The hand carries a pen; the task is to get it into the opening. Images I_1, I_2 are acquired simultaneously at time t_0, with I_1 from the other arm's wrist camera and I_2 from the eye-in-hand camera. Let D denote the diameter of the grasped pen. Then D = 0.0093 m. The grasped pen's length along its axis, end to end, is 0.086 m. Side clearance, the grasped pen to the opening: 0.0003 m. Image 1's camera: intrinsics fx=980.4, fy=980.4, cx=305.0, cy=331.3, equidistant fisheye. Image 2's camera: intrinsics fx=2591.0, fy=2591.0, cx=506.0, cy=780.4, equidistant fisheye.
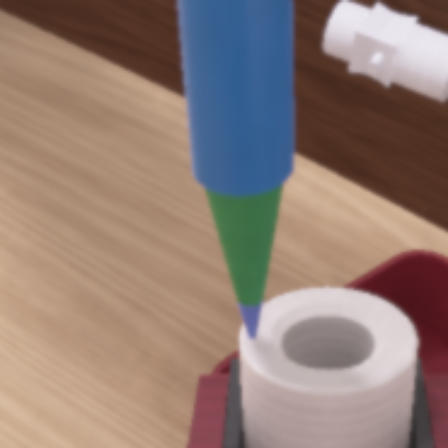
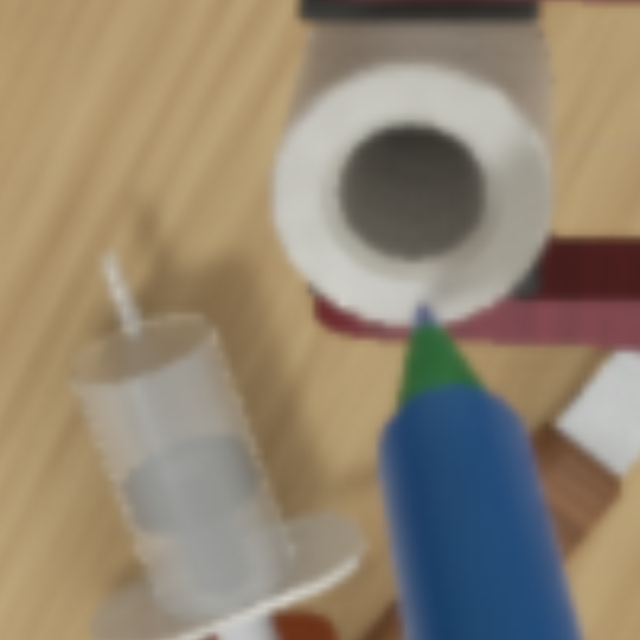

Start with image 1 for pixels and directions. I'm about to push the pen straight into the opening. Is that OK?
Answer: No. Swing the pen's tail end 7° further from the camera, pivoting on its leading end. Move the pen 0.0079 m to the right. Then slide it straight in.
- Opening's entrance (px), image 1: (328, 334)
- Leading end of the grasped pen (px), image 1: (252, 335)
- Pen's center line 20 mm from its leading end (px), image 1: (243, 176)
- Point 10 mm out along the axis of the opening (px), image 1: (329, 252)
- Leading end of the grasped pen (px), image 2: (421, 309)
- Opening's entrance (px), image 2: (411, 198)
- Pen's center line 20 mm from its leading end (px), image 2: (451, 445)
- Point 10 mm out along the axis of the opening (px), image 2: (404, 258)
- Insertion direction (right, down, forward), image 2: [0.01, -0.57, 0.82]
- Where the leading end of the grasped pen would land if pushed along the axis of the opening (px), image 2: (421, 307)
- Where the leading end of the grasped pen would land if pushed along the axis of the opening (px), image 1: (252, 337)
